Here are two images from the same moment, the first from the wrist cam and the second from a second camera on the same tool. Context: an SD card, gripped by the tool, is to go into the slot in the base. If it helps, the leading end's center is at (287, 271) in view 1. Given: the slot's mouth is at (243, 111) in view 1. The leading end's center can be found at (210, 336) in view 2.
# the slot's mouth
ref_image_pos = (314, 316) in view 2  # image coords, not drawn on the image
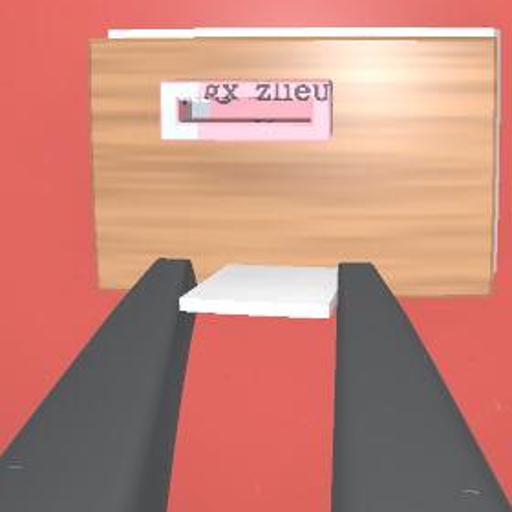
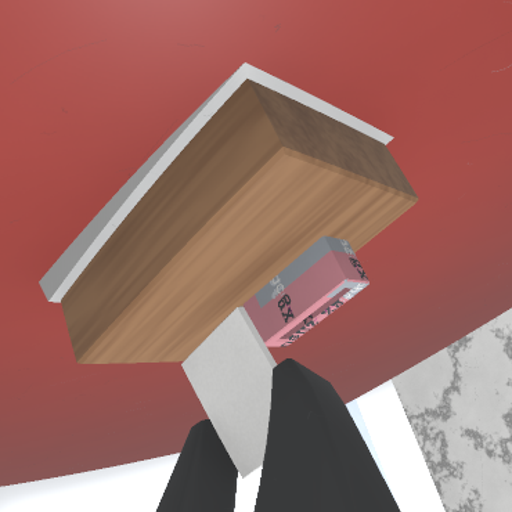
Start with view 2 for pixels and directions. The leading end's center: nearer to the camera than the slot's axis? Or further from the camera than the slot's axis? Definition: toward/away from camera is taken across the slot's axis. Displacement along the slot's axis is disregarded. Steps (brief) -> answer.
Leading end at (210, 336), slot at (314, 316)
Gap along the axis ≈ 1.1 mm
Pushed straight in, it lands at (208, 332)
Its miss has a component of 27.5 px nearer to the camera
Scale that way ≈ 1.4 px/mm
Offset = 27.5 / 1.4 = 19.6 mm
=> Nearer
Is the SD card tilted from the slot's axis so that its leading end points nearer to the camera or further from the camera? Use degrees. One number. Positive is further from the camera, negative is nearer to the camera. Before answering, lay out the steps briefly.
If it were straight, the SD card would be seen about 68° from end-on
It's seen about 69° from end-on
Its rear end leans 69 - 68 = 1° further from the camera, so its leading end points nearer to the camera
=> -1
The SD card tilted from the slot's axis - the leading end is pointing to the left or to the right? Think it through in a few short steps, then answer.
Leading end at (210, 336)
20 mm back along its center line: (250, 409)
If it were straight, that would be at (241, 413)
The difference has a component of 9.6 px to the right
At about 4.42 px/mm, that's 9.6 / 4.42 = 2.2 mm
Its rear end leans asin(2.2 / 20) = 6° that way, so its leading end points to the left
=> Left
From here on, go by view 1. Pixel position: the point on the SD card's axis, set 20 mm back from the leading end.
(267, 292)
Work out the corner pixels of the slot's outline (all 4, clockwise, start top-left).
(177, 100), (310, 100), (310, 122), (177, 122)
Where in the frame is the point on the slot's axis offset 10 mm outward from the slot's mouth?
(234, 115)
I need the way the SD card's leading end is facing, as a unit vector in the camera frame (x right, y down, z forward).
[0.07, 0.04, 1.00]
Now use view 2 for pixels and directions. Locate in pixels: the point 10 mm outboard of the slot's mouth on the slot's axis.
(330, 348)
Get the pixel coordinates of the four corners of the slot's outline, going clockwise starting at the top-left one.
(277, 340), (344, 289), (353, 290), (287, 340)
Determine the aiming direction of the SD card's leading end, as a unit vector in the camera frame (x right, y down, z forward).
[-0.52, -0.78, 0.36]
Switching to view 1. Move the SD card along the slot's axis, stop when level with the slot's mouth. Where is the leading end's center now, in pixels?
(288, 269)
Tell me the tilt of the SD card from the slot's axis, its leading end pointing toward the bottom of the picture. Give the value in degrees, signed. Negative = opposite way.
5
